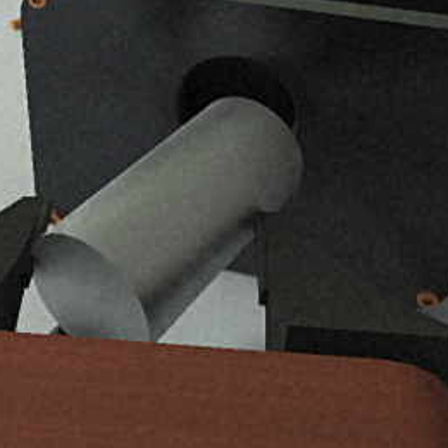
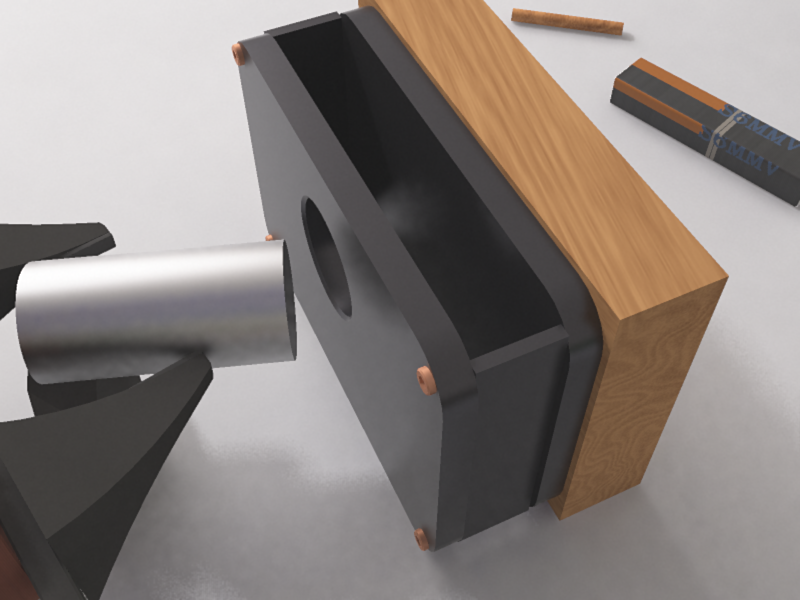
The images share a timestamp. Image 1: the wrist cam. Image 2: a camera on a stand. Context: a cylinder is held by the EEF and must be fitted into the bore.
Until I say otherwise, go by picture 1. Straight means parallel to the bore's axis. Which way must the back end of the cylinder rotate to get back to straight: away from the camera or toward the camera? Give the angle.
Toward the camera, 6°
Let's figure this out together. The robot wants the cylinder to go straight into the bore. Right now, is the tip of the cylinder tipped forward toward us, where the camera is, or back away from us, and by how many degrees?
Forward toward us, 6 degrees.
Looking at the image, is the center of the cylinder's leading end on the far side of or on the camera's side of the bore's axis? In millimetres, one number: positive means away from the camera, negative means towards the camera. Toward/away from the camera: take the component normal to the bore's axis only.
1
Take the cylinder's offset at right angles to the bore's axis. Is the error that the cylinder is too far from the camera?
Yes
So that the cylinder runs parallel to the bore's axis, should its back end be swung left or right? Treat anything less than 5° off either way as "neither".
right
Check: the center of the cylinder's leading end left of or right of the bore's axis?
right
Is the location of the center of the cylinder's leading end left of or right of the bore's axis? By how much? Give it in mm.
right, 6 mm
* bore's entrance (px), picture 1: (234, 113)
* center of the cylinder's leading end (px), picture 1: (248, 151)
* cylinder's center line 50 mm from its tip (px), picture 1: (108, 280)
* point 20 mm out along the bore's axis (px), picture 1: (215, 158)
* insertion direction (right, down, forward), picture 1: [0.29, -0.49, 0.82]
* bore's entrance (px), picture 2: (325, 259)
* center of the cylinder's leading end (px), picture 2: (290, 300)
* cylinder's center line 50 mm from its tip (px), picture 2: (66, 320)
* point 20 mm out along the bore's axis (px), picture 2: (243, 287)
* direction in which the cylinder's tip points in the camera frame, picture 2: [0.99, -0.09, 0.04]
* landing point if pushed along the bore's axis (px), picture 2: (335, 283)
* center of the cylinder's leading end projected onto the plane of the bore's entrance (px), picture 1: (256, 126)
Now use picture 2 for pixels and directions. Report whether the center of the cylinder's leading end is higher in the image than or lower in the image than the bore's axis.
lower
